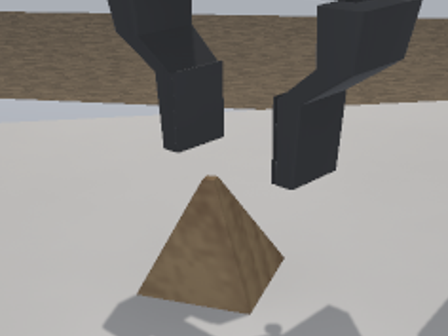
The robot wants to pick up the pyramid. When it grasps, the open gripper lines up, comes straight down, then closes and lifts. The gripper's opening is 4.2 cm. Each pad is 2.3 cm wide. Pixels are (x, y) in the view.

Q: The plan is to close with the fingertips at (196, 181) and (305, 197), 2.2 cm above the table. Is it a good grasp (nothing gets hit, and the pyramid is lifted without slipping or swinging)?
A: No.
